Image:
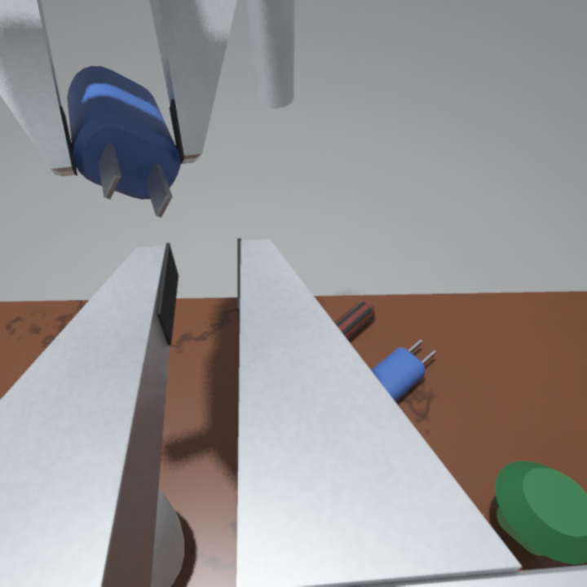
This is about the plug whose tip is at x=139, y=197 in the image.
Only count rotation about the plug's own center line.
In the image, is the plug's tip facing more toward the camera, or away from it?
toward
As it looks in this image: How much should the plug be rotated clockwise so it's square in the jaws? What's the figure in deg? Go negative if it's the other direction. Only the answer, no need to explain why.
-31
